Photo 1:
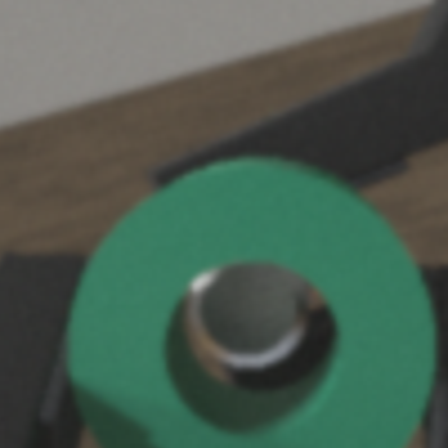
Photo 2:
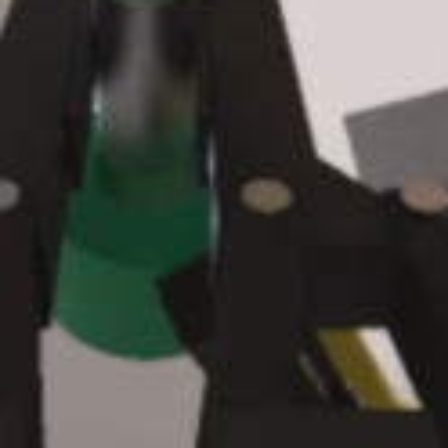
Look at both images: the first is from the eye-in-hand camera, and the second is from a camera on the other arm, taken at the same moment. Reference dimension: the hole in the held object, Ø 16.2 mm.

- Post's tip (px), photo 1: (247, 309)
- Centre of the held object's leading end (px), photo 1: (261, 316)
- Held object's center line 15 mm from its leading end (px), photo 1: (255, 337)
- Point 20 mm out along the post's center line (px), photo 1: (232, 347)
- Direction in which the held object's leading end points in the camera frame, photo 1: [-0.04, -0.06, 1.00]
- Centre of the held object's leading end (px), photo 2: (150, 165)
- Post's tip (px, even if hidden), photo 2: (145, 144)
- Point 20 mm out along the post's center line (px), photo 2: (145, 229)
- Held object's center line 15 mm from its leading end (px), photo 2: (147, 232)
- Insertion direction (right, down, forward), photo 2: [0.02, -0.74, -0.67]
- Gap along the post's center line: 2.6 mm
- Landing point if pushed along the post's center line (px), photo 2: (150, 153)
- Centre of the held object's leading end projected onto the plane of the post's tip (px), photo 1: (263, 311)
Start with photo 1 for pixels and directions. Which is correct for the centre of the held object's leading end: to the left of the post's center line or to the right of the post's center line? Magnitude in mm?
1.6 mm right
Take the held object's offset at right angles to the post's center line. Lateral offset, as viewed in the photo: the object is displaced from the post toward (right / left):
Right
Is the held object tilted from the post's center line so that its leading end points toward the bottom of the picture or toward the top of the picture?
Down
